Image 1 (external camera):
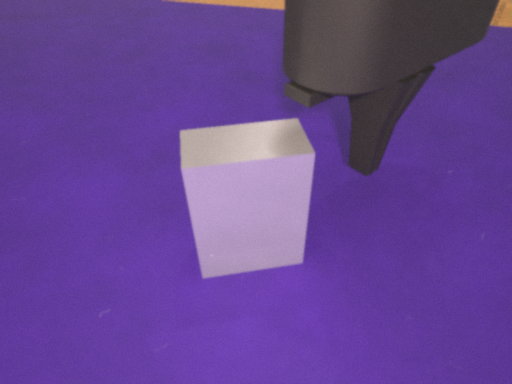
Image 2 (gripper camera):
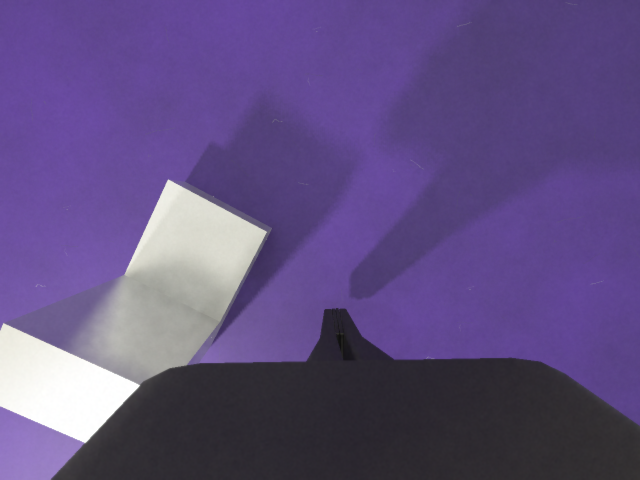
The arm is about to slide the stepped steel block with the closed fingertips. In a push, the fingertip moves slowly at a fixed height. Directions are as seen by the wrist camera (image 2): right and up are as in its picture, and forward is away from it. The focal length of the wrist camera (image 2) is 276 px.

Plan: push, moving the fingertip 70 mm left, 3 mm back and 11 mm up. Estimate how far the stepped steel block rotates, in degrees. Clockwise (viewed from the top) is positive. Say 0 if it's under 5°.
0

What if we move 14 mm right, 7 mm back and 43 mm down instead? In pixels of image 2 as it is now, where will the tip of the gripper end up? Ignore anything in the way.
[364, 409]

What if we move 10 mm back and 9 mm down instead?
[336, 344]
